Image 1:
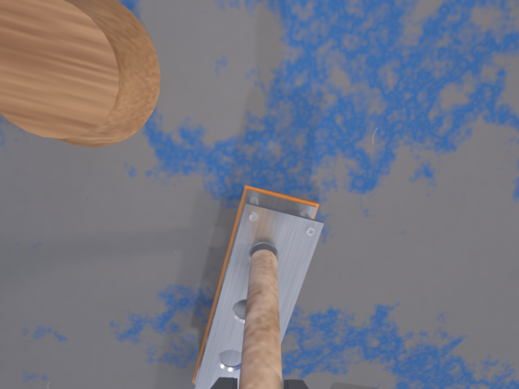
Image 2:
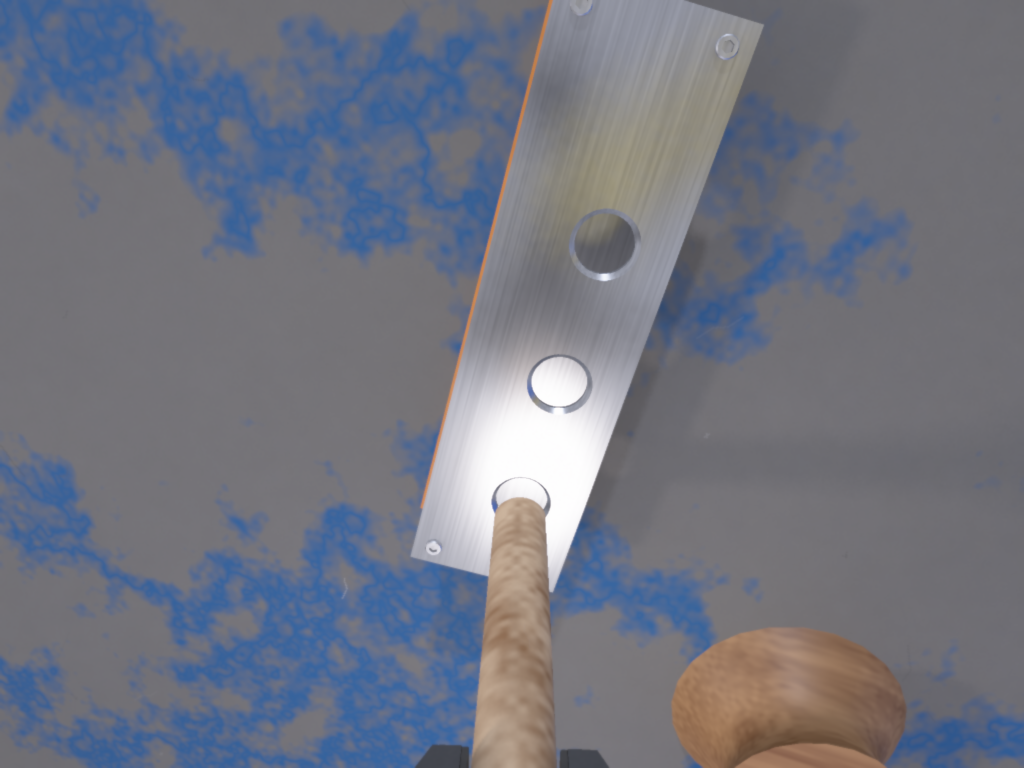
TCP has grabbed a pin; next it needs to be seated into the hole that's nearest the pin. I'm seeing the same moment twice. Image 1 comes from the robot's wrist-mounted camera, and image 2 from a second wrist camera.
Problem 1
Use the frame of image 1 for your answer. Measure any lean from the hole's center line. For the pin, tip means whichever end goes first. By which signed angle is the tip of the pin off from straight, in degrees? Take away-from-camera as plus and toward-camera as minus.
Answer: -2°
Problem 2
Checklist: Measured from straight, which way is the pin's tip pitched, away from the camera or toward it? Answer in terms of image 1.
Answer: The tip is pitched 2° toward the camera.
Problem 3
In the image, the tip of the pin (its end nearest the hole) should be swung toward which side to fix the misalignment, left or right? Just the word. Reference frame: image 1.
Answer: left
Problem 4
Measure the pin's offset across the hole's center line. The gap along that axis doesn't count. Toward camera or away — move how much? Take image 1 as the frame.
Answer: 0.8 mm away from the camera.
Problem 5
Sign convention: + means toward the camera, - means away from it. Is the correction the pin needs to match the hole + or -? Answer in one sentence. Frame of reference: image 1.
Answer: The correction is -.
